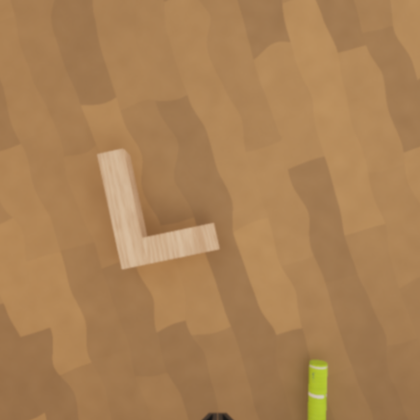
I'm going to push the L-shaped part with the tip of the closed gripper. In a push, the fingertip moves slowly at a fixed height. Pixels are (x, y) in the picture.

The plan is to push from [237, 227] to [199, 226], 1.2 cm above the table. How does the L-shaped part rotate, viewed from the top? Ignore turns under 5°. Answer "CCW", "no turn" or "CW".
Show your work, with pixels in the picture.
In the picture, it goes mostly left.
The center of mass is at [147, 223].
The push's line passes through the center of mass.
Pushing left, through the center of mass, slides it with almost no turn.
Answer: no turn
